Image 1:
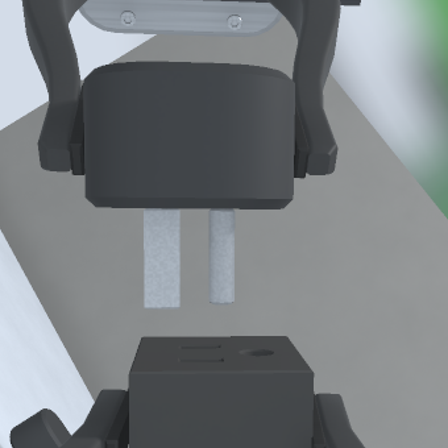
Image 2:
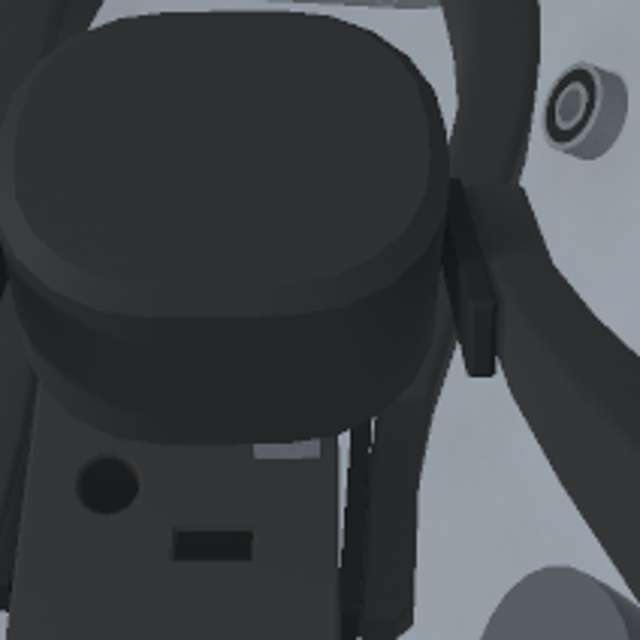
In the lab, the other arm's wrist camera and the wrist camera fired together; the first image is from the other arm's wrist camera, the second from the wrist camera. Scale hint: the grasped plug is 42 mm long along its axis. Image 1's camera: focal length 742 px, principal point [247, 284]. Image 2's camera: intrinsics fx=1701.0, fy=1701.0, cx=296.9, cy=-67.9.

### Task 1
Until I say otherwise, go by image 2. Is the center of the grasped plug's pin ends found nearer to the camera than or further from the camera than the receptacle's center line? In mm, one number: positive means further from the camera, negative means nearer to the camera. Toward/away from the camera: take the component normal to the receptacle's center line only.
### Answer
+3
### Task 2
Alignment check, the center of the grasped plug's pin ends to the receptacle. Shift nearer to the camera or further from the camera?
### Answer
nearer
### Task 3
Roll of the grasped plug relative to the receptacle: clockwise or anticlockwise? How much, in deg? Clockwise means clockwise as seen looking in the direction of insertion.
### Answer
1° anticlockwise
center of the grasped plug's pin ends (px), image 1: [190, 303]
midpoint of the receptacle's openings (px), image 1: [226, 352]
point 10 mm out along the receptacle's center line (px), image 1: [226, 301]
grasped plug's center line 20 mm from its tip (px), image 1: [190, 196]
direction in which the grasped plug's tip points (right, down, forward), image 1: [-0.01, 0.99, 0.11]
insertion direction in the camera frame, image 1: [-0.01, 0.99, 0.11]
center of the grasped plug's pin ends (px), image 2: [234, 394]
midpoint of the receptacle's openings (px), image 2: [166, 483]
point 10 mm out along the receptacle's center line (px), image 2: [161, 435]
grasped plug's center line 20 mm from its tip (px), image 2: [229, 283]
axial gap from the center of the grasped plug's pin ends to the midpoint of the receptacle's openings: 10 mm
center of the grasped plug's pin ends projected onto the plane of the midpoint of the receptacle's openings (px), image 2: [237, 444]
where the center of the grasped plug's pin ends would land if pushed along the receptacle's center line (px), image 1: [190, 357]
